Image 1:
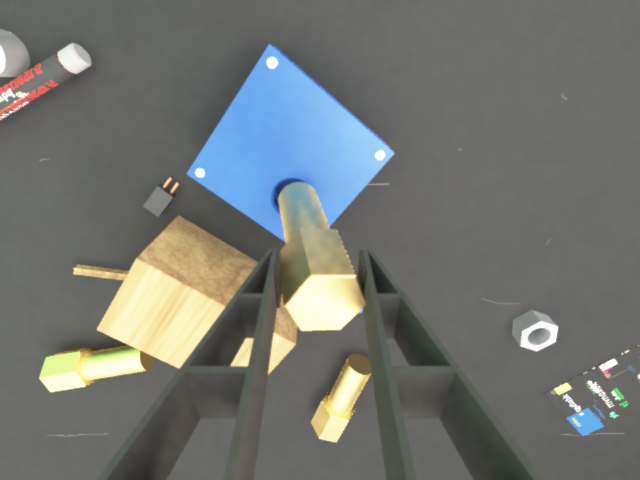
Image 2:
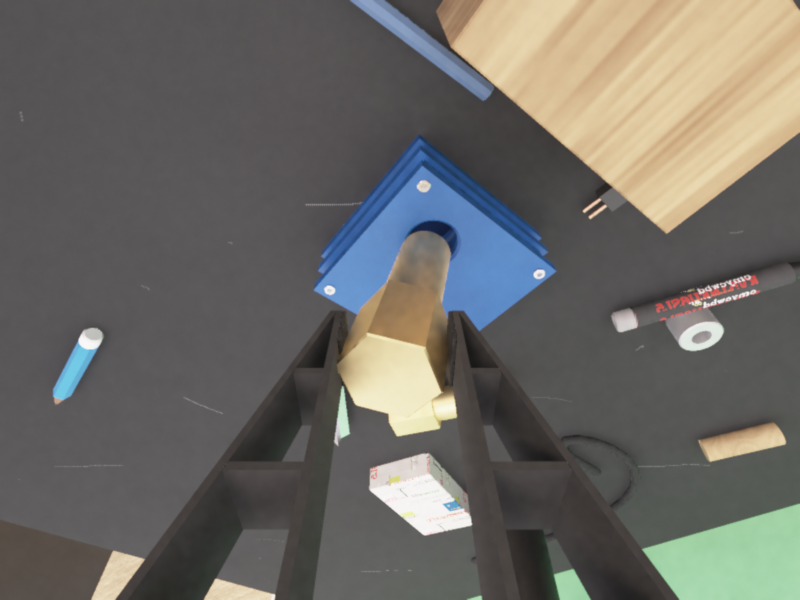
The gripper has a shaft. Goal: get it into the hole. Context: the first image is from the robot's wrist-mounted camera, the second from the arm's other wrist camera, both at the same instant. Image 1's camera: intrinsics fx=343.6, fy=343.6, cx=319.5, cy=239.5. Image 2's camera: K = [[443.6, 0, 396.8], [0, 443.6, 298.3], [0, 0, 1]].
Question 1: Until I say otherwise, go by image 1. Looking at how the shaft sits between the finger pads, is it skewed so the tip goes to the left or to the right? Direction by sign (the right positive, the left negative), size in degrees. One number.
-10
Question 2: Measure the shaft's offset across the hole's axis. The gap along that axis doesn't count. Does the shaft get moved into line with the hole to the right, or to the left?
left
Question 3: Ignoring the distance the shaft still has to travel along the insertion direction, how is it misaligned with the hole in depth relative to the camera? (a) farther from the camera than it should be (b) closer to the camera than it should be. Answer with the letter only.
b
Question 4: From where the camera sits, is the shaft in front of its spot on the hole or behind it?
in front
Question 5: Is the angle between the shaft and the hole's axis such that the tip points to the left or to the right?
Left
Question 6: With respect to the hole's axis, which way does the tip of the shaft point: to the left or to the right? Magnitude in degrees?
Left, 12 degrees
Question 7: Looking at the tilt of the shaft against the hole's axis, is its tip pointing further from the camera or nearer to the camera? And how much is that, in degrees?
Nearer, 7 degrees
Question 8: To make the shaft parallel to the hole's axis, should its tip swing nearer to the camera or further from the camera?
Further
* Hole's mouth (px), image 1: [292, 199]
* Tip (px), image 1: [298, 199]
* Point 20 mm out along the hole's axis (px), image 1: [289, 212]
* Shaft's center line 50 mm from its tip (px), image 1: [313, 256]
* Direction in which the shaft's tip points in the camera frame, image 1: [-0.18, -0.57, 0.80]
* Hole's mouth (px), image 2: [432, 244]
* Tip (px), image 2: [425, 254]
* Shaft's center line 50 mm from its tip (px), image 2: [405, 320]
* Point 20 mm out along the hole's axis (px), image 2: [435, 273]
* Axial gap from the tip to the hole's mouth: 5.3 mm
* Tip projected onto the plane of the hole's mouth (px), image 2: [424, 247]
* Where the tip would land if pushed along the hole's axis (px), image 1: [298, 196]
